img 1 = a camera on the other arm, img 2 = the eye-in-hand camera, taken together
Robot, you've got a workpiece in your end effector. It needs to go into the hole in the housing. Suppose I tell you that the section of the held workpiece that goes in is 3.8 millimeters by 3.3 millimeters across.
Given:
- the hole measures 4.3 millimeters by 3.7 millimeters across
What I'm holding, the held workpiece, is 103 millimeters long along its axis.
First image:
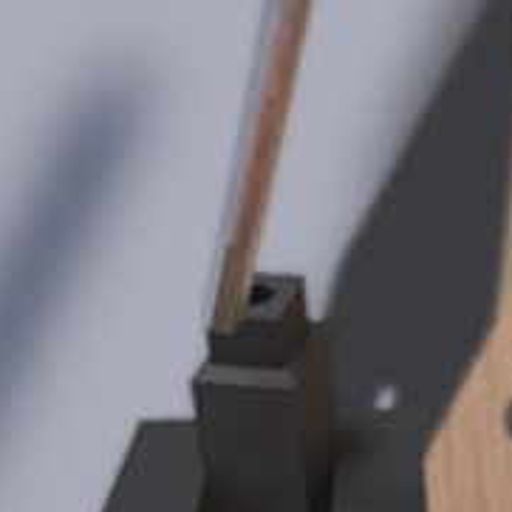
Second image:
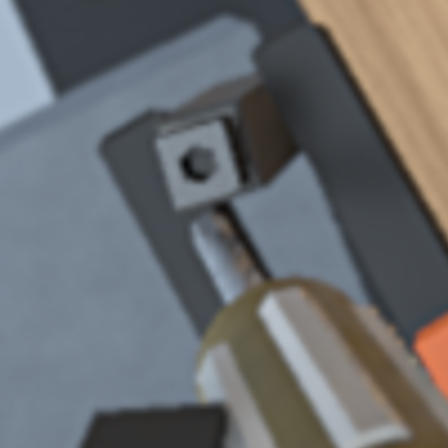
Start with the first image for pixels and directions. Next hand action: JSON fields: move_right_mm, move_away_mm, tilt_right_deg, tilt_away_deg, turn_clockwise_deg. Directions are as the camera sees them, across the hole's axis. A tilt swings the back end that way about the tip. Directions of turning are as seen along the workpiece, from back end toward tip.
{"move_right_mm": 3.3, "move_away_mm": 6.1, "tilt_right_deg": -14, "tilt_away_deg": 12, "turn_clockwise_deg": -14}
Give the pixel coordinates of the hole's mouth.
x=255, y=293
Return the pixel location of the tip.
x=221, y=320
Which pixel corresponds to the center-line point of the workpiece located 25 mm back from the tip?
x=270, y=85
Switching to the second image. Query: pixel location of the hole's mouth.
x=198, y=164
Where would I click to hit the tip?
x=208, y=228
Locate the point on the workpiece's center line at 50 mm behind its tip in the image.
x=277, y=347
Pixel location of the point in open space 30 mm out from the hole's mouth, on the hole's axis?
x=125, y=222
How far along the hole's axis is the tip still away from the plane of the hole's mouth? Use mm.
1.4 mm
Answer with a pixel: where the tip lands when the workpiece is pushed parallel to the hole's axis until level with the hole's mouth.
x=211, y=226
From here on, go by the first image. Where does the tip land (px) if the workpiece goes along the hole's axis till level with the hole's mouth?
x=223, y=334
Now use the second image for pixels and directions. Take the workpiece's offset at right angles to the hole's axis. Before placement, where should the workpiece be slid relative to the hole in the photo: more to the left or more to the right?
It should be slid more to the left.
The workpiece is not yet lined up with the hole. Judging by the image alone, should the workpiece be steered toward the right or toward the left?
Toward the left
